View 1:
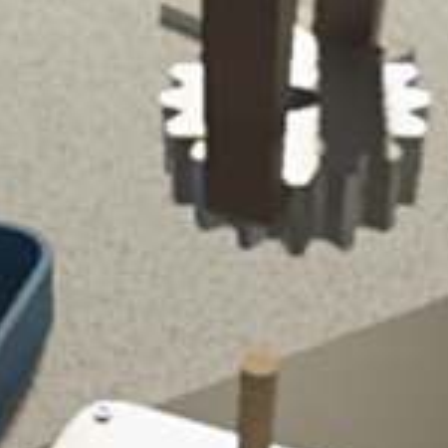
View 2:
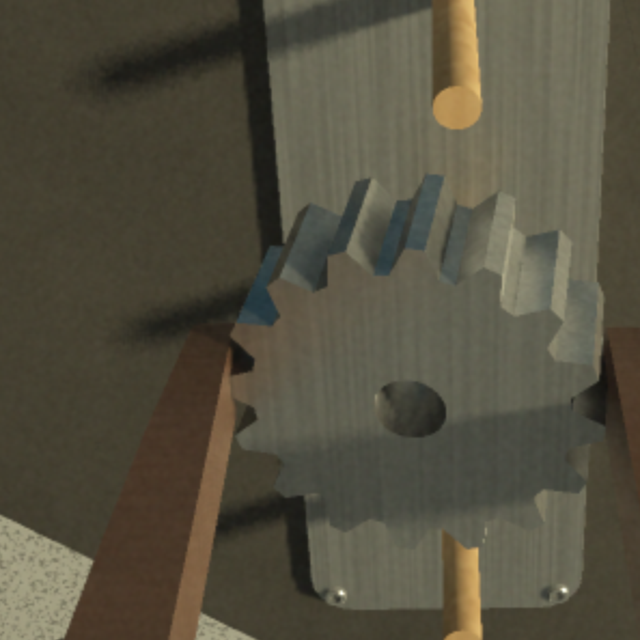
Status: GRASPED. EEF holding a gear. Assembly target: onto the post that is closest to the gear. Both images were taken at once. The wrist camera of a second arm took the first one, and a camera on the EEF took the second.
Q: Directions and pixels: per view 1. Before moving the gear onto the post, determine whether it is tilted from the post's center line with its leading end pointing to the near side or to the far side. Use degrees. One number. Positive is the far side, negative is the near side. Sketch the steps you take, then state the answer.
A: If it were straight, the gear would be seen about 59° from end-on
It's seen about 51° from end-on
Its rear end leans 59 - 51 = 8° to the near side, so its leading end points to the far side
Answer: 8
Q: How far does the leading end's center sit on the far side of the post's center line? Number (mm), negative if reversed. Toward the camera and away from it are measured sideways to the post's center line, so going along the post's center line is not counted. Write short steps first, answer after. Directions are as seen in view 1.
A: View 1: leading end at (292, 170), post at (259, 362)
View 2: leading end at (429, 326), post at (457, 108)
Let g be the gap along the axis, d the offset away from view 1's camera, and s the offset to the right in view 1
s ≈ 3.4 mm
In view 1 it looks 32.6 mm out along the axis: 0.78 g + 0.63 d - 0.01 s = 32.6
In view 2 it looks -4.3 mm across the axis (right is positive): 0.97 d + 0.26 s = -4.3
Solving: g = 46.2 mm, d = -5.3 mm
Answer: -5.3
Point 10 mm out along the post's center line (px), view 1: (262, 320)
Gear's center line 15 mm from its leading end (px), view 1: (294, 98)
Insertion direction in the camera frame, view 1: [-0.04, 0.85, 0.52]
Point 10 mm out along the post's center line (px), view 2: (458, 141)
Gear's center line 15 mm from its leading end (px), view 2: (409, 409)
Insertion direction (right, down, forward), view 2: [0.01, -0.48, 0.88]
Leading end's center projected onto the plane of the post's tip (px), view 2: (429, 136)
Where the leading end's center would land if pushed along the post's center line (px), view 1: (275, 382)
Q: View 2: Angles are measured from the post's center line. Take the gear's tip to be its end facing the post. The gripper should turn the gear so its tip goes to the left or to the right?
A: So the tip goes to the left.
